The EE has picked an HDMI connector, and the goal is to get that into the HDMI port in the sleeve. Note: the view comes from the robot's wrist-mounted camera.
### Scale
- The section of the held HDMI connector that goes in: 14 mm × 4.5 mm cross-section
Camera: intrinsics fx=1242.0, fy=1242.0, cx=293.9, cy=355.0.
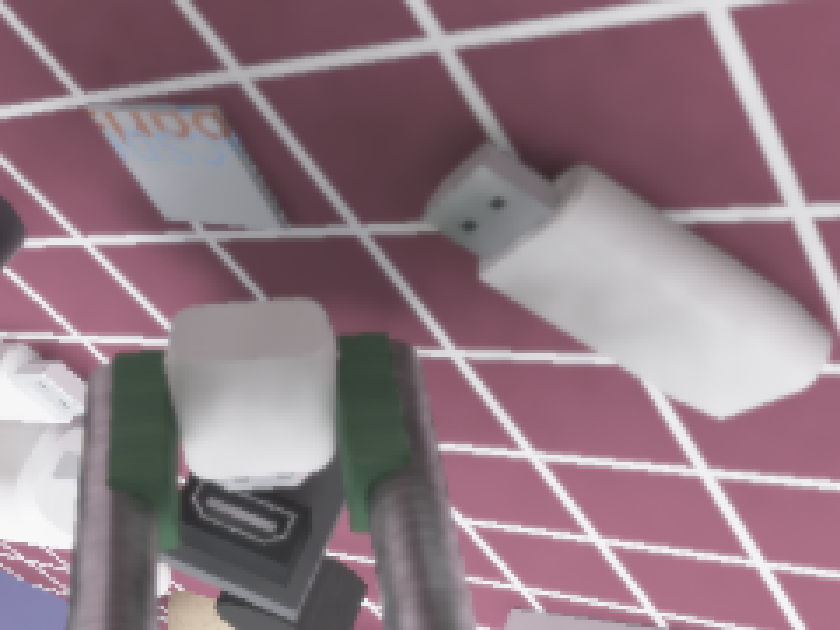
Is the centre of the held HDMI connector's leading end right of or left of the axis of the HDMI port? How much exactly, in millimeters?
right, 4 mm
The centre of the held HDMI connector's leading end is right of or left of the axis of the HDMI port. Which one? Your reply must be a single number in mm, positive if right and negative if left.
+4
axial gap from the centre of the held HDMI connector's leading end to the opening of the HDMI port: 11 mm
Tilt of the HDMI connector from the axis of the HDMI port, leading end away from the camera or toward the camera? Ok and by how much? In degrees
toward, 2.1°
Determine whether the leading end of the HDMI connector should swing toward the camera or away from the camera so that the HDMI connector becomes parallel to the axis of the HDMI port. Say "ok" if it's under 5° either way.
ok
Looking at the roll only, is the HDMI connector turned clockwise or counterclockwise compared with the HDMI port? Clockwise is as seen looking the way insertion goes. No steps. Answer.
counterclockwise
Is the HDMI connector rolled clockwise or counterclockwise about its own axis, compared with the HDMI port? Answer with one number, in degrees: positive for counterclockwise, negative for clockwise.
+28.2
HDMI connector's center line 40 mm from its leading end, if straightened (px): (257, 348)
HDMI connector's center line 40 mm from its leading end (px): (249, 338)
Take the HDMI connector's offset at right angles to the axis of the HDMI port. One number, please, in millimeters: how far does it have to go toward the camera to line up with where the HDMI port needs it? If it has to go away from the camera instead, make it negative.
+2 mm
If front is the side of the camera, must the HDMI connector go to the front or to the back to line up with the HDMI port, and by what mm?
To the front, 2 mm.
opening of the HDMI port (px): (241, 513)
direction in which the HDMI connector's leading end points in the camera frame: [0.02, 0.48, 0.88]
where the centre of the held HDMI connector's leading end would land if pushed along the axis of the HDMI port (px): (263, 501)
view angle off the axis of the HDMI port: 19.5°
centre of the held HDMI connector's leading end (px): (262, 474)
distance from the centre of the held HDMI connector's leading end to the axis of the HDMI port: 4 mm
